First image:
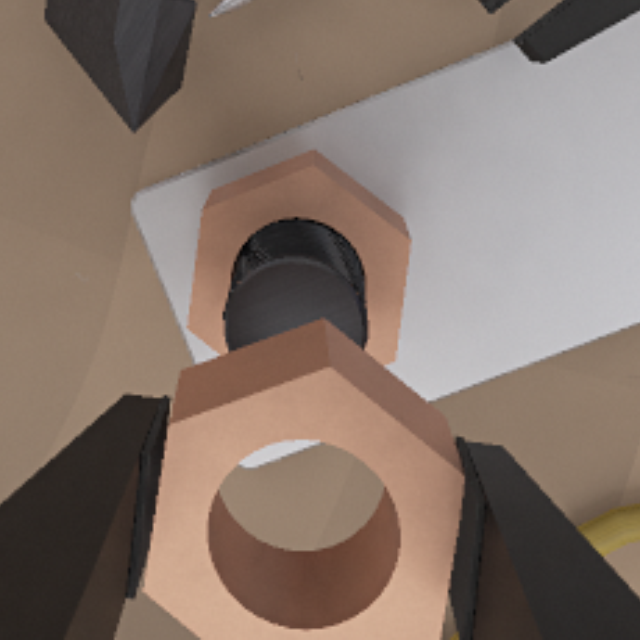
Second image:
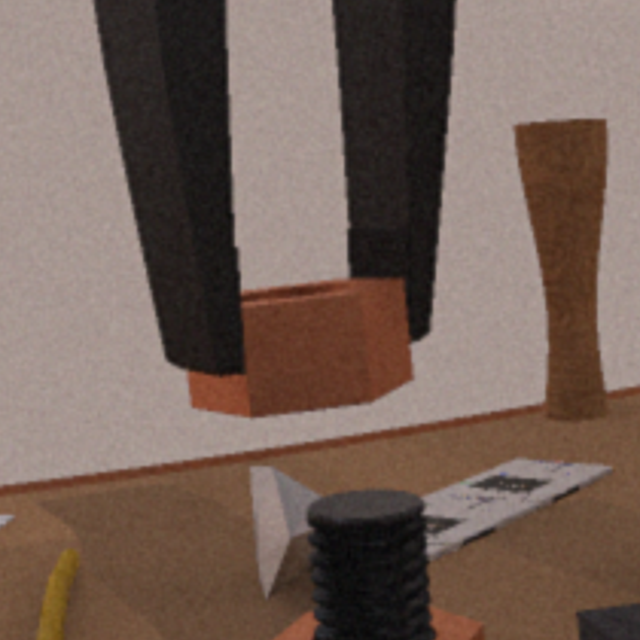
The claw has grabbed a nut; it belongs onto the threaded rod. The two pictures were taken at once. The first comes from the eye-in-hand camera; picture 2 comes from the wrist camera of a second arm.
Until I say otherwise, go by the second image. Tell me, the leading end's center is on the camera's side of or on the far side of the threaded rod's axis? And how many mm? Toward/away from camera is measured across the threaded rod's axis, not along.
9.1 mm to the far side
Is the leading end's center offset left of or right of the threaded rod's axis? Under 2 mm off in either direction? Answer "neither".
left
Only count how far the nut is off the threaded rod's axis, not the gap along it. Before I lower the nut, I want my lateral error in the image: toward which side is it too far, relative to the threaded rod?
The left.
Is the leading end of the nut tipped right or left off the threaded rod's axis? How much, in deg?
3° right
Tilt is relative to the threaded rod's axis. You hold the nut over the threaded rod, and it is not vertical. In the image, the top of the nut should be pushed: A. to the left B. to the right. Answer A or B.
B
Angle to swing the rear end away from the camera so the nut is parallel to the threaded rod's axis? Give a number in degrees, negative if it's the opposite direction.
0
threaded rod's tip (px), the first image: (294,329)
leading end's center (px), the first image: (300,466)
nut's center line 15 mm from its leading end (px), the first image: (302,515)
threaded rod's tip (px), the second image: (365,503)
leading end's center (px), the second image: (303,394)
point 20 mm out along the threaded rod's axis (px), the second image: (358,401)
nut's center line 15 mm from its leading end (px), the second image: (294,319)
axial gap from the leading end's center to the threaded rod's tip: 20.6 mm
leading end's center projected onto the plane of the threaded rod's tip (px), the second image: (310,495)
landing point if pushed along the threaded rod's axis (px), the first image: (302,415)
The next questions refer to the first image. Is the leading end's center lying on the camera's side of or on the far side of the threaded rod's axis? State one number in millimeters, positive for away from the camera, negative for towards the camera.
+13.7
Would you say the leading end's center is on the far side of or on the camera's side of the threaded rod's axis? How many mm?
13.7 mm to the far side
